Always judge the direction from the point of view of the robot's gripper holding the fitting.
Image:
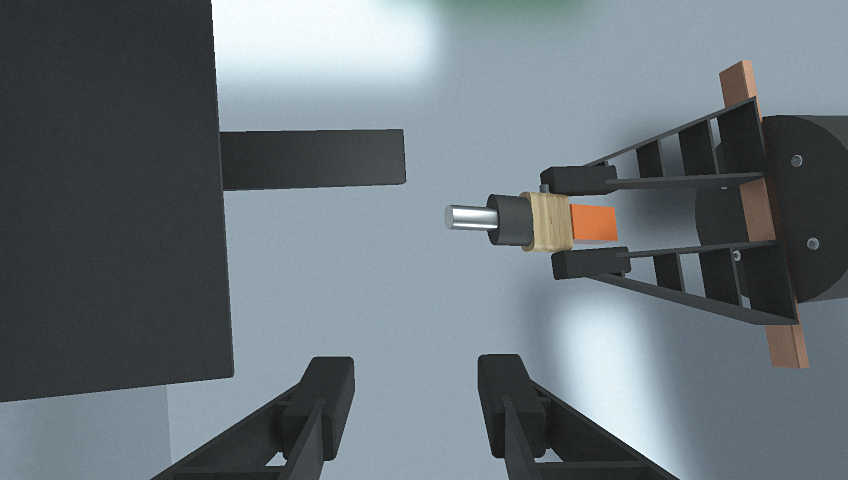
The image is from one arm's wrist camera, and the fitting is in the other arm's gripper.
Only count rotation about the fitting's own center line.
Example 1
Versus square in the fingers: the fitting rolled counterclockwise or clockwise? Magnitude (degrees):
0.0°
